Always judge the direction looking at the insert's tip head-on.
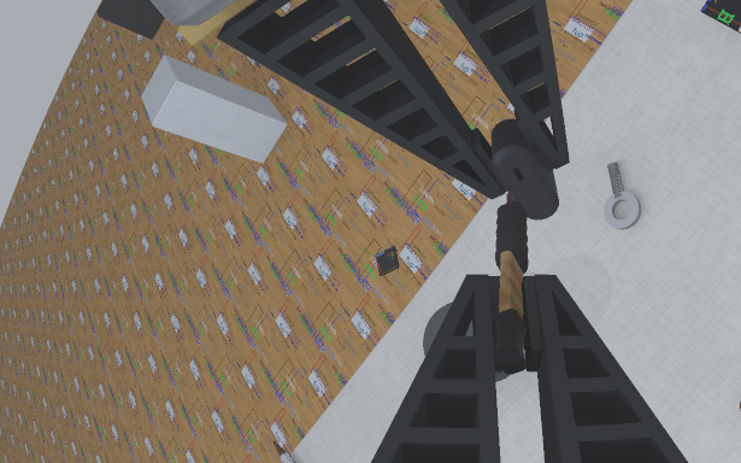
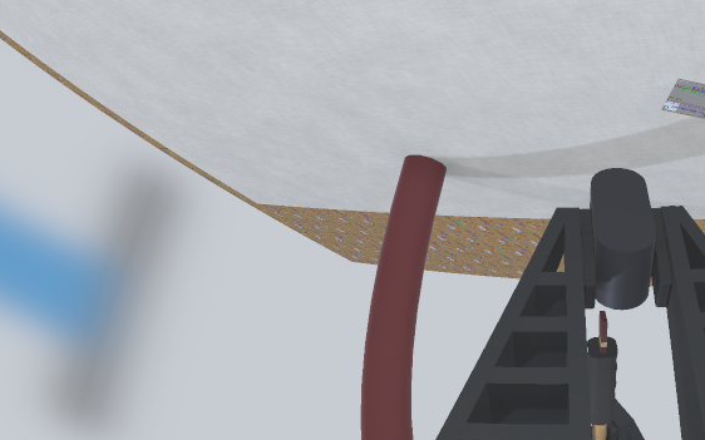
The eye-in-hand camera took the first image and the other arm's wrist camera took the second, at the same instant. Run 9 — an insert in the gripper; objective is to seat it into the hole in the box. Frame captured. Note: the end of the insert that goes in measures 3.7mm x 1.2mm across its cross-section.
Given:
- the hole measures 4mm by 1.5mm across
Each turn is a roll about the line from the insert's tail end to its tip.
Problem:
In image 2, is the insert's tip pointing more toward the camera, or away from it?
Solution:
Toward
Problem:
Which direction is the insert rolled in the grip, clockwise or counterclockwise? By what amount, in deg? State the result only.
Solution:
Clockwise, 28°
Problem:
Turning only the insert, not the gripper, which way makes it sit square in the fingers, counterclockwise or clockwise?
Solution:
Counterclockwise
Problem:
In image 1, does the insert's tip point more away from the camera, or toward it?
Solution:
Away
